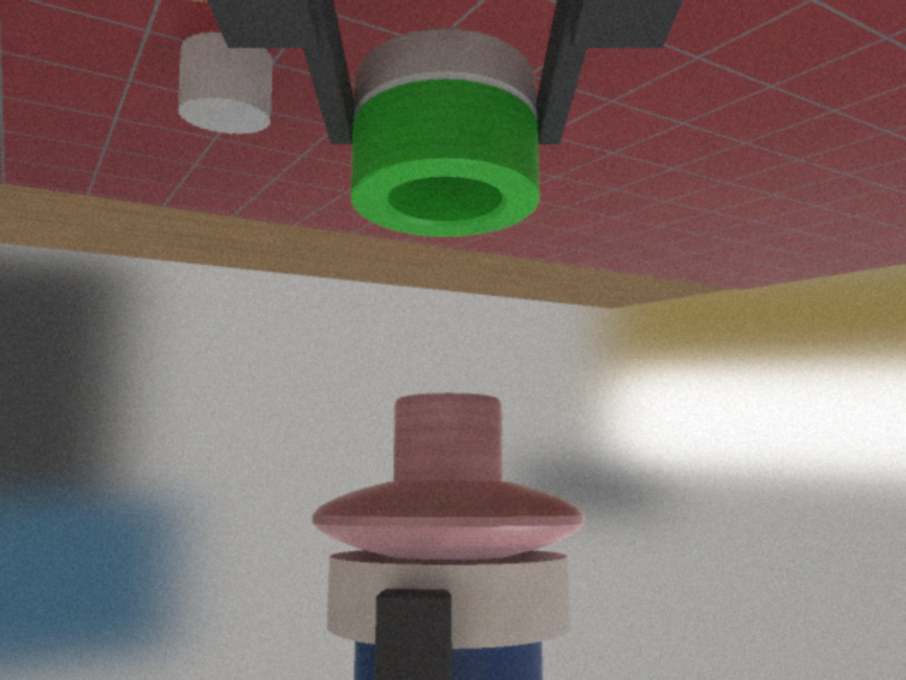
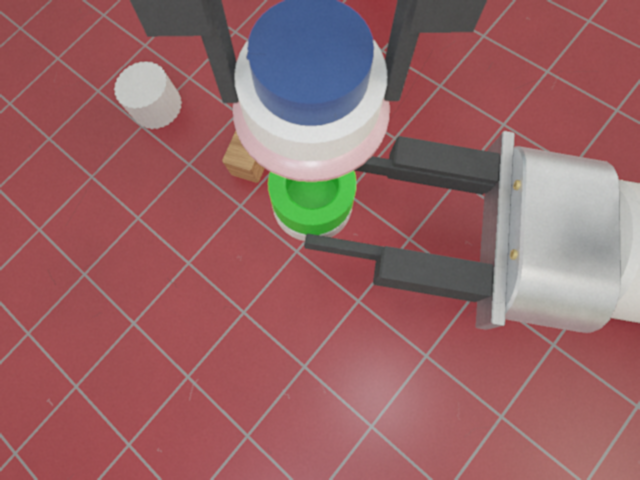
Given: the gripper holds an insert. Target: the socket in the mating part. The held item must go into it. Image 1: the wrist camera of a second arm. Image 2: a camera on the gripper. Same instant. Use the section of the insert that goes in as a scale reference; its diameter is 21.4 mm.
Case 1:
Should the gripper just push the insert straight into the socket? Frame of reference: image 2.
Yes. It's lined up and straight, so slide it straight in.
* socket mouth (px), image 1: (445, 203)
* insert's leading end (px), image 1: (448, 400)
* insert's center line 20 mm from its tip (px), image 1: (448, 503)
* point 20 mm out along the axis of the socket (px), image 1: (445, 293)
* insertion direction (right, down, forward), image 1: [0.00, -0.97, 0.23]
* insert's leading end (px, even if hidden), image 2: (311, 140)
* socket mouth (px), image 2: (312, 182)
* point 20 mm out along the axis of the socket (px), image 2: (311, 163)
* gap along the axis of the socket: 42.1 mm
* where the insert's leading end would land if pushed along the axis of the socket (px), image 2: (312, 183)
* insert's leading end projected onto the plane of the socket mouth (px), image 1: (448, 203)
